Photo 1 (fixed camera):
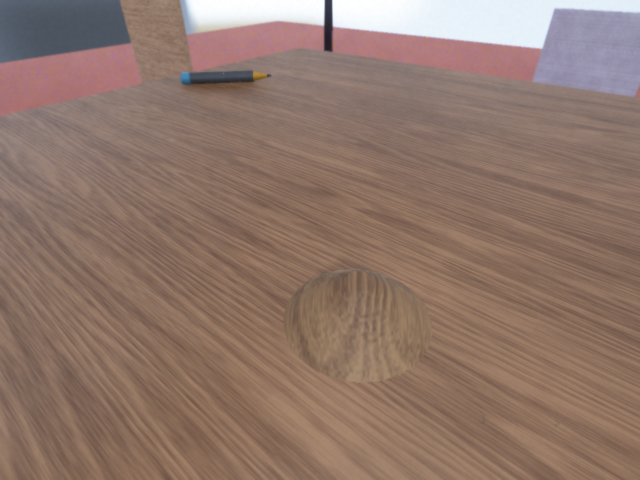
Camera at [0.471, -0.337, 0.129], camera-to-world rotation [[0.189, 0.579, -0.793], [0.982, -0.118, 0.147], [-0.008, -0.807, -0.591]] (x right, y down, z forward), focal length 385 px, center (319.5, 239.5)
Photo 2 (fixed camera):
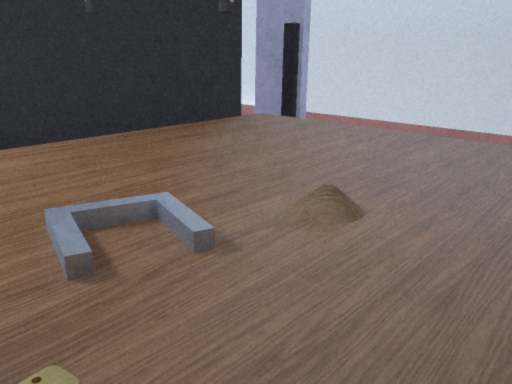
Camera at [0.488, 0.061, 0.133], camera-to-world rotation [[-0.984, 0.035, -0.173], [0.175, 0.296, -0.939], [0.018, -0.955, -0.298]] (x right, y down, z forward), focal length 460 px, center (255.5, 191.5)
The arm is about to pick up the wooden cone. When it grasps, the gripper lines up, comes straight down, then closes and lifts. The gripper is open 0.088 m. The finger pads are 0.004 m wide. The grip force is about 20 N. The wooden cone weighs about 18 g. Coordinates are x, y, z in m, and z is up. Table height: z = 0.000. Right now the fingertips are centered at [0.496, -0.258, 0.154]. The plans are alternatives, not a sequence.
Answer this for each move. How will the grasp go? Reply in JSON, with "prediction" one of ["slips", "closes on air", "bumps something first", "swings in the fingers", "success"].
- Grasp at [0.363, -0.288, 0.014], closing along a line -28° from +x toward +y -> {"prediction": "slips"}
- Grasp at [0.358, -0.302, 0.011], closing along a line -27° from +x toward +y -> {"prediction": "slips"}
